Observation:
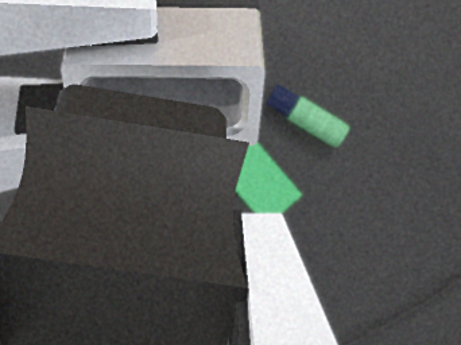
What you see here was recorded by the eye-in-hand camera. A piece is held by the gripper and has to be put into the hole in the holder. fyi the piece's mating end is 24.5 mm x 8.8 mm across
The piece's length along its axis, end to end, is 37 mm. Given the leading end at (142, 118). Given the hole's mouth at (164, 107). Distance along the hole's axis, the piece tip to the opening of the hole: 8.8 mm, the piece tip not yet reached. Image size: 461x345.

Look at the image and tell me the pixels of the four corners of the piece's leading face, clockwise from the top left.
(63, 82), (225, 108), (214, 151), (63, 127)

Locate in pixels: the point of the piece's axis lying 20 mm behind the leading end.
(127, 218)

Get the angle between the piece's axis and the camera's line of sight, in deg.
40

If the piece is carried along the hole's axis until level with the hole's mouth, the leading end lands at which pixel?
(145, 81)

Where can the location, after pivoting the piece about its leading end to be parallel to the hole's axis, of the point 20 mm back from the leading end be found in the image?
(134, 218)

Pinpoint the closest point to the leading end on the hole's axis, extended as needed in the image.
(162, 144)

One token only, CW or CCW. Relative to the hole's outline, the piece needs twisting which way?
CCW

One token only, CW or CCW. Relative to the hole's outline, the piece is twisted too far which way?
CW

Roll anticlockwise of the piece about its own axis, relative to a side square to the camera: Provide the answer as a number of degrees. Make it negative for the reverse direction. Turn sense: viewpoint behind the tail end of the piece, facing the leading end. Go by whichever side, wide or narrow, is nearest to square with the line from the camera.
1

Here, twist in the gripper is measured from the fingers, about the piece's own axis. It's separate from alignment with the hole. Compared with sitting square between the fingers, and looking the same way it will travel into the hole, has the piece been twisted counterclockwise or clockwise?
clockwise

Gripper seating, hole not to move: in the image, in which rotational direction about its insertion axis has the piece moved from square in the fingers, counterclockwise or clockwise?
Clockwise

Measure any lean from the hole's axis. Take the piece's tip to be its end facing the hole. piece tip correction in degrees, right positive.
-3

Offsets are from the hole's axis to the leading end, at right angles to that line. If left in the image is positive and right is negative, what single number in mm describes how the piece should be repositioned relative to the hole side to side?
-3 mm

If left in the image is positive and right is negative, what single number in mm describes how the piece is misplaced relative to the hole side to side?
+3 mm

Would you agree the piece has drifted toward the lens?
Yes

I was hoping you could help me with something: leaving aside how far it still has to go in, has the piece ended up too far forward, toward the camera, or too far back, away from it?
forward
